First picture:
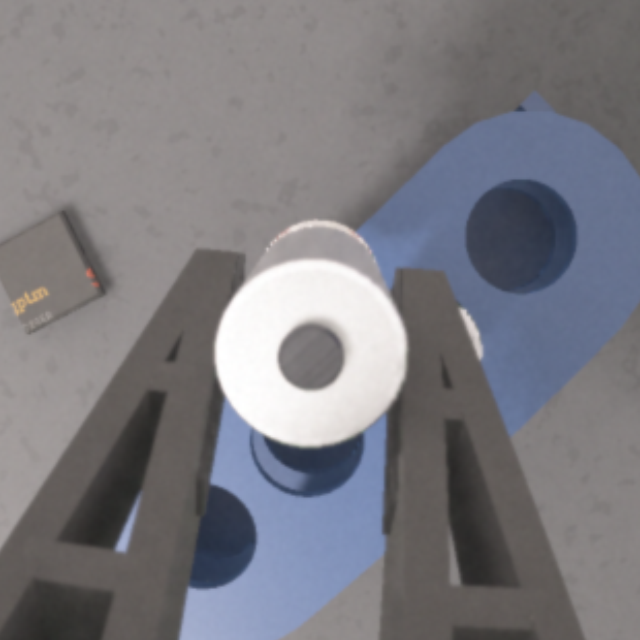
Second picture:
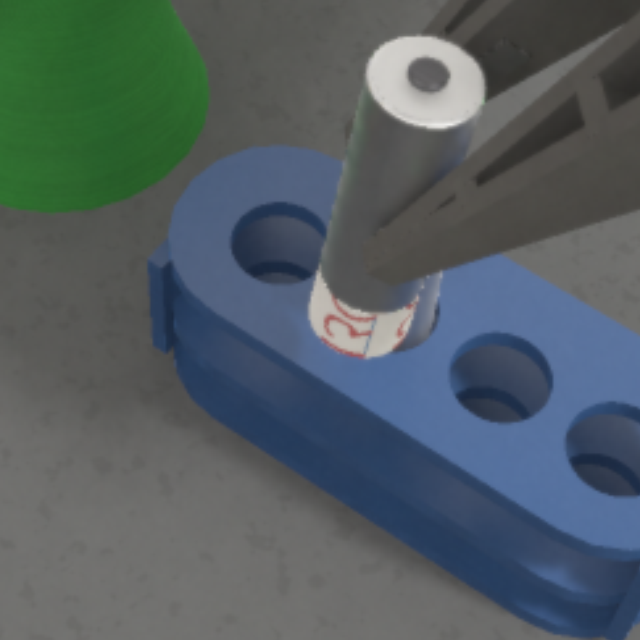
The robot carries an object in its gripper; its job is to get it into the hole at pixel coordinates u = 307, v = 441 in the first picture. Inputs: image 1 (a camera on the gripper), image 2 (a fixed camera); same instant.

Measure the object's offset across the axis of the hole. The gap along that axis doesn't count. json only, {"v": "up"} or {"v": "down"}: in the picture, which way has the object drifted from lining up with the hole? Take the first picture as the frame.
{"v": "up"}
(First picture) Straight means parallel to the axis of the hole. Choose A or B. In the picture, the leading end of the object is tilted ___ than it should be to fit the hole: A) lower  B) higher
B
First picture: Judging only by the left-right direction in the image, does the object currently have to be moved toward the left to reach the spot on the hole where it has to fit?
Yes
